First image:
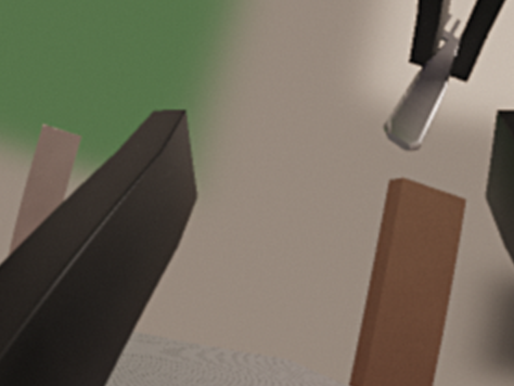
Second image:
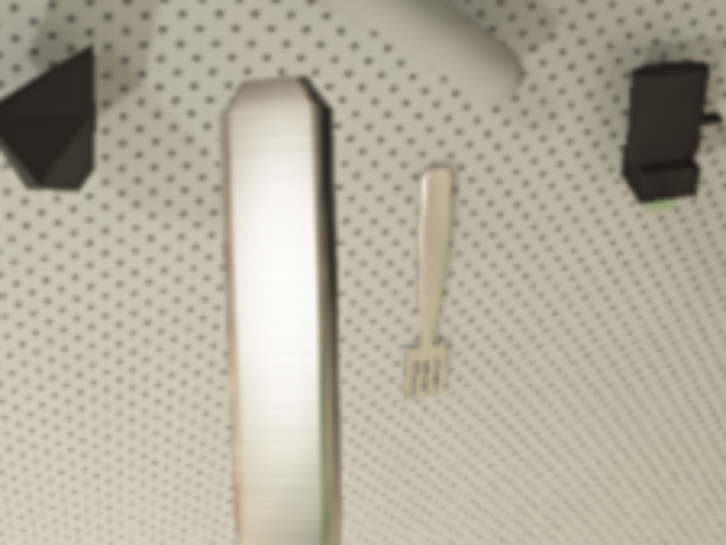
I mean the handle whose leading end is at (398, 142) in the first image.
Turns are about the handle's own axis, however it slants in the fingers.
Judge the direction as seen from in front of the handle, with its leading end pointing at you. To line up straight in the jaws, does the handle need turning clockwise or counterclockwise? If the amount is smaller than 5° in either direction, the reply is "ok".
Counterclockwise
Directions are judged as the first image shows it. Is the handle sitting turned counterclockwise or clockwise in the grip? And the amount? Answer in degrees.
17° clockwise
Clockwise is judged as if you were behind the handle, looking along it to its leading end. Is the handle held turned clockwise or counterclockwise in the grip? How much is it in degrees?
17° counterclockwise
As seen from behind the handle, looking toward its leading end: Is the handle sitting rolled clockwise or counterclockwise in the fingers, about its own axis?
Counterclockwise
